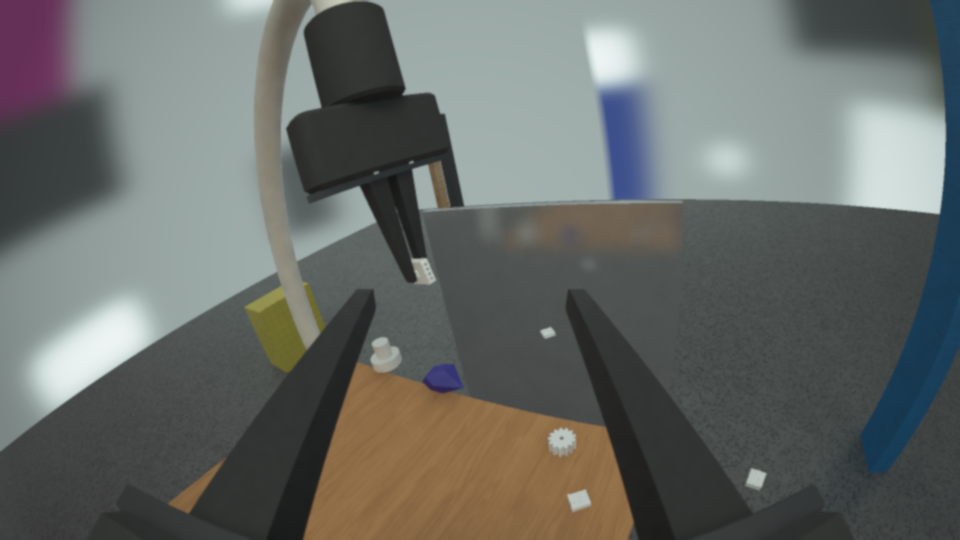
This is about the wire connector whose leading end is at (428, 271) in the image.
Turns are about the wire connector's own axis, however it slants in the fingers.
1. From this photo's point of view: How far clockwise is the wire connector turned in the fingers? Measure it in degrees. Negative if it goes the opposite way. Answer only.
-5
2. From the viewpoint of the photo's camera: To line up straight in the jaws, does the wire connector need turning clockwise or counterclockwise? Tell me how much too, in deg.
5° clockwise
